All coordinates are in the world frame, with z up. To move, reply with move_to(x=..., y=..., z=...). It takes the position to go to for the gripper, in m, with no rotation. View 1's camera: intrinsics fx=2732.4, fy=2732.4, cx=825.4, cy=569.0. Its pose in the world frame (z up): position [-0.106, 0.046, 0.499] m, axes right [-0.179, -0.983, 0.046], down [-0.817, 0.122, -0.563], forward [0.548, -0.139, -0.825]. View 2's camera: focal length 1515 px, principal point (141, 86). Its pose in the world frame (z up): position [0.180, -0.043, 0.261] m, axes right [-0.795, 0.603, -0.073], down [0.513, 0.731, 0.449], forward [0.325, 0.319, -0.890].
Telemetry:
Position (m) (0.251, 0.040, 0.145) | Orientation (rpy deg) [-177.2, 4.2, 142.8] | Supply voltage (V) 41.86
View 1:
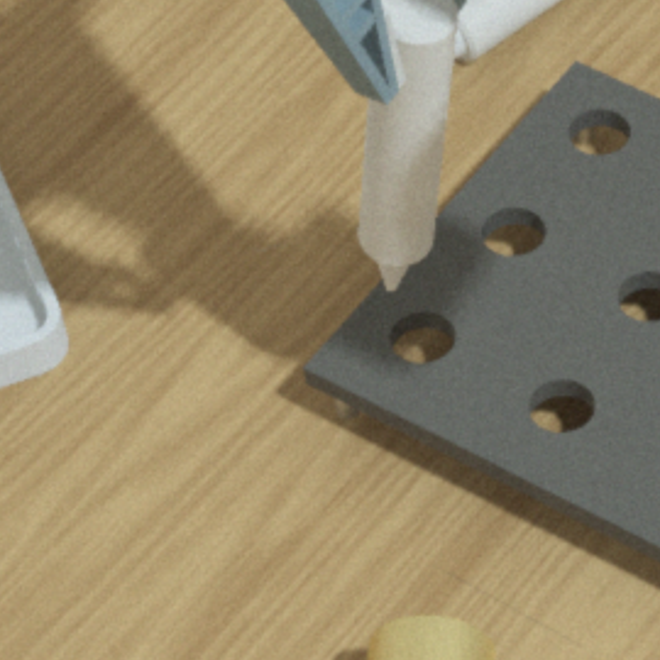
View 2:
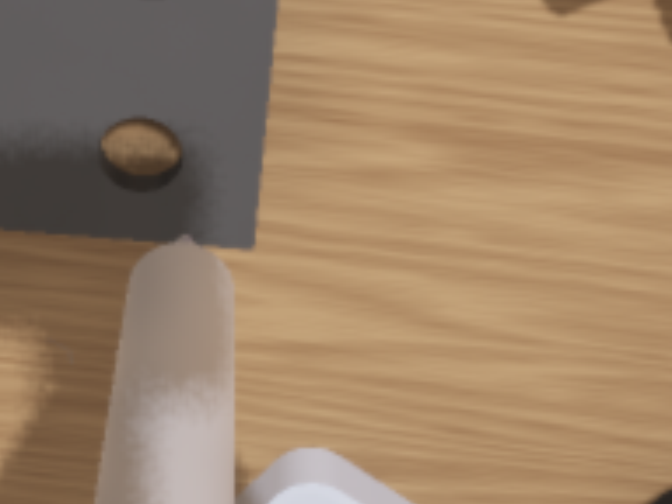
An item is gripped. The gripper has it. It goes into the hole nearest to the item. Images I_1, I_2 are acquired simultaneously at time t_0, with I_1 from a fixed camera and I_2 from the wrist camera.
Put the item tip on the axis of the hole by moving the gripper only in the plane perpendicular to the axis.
move_to(x=0.258, y=0.035, z=0.145)

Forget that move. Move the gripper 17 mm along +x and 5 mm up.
move_to(x=0.268, y=0.040, z=0.150)
